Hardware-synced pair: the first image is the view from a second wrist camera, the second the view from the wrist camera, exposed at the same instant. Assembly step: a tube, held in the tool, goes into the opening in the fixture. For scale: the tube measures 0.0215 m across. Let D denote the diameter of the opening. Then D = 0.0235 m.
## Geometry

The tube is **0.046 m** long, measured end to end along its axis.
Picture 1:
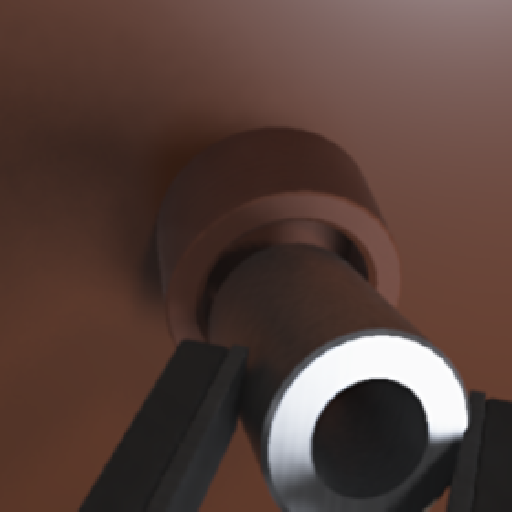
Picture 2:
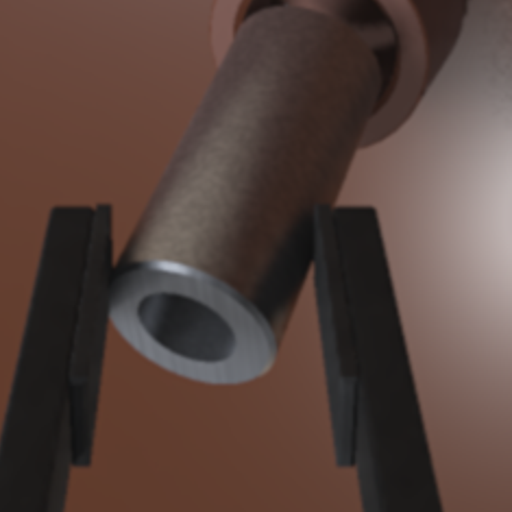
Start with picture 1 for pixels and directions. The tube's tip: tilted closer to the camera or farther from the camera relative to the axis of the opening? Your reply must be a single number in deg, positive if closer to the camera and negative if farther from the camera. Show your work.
Tip at (290, 320)
30 mm back along its center line: (336, 388)
If it were straight, that would be at (331, 468)
The difference has a component of 64.0 px closer to the camera
At about 6.86 px/mm, that's 64.0 / 6.86 = 9.3 mm
Its rear end leans asin(9.3 / 30) = 18° that way, so its tip points farther from the camera
Answer: -18

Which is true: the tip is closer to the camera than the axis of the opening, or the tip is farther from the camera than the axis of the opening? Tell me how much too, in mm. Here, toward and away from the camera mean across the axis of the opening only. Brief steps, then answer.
Picture 1: tip at (290, 320), opening at (288, 296)
Picture 2: tip at (306, 65), opening at (315, 48)
Let g be the gap along the axis, d the offset away from picture 1's camera, and s the offset to the right in picture 1
s ≈ -0.7 mm
In picture 1 it looks 3.1 mm out along the axis: 0.57 g + 0.82 d = 3.1
In picture 2 it looks 2.6 mm out along the axis: 0.49 g - 0.48 d + 0.73 s = 2.6
Solving: g = 6.0 mm, d = -0.4 mm
Answer: 0.4 mm closer

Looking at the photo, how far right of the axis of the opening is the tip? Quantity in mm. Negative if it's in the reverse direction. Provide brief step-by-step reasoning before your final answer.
Tip at (290, 320), opening at (288, 296)
Gap along the axis ≈ 6.1 mm
Pushed straight in, it lands at (283, 296)
Its miss has a component of 5.3 px left
Scale that way ≈ 7.33 px/mm
Offset = 5.3 / 7.33 = 0.7 mm
Answer: -0.7

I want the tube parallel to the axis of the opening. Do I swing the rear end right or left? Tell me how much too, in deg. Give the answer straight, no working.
6° left

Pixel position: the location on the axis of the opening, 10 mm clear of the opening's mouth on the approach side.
(300, 337)

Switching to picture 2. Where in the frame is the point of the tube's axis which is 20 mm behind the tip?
(259, 167)

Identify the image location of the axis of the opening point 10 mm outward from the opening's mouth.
(291, 75)

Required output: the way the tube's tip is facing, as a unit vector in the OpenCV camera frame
[0.35, -0.61, 0.71]

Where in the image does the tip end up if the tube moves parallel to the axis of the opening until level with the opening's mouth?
(320, 49)

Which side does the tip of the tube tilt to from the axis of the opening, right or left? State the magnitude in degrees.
1° left

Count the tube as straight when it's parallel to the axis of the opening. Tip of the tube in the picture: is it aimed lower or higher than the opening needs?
higher

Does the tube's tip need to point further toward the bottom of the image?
Yes
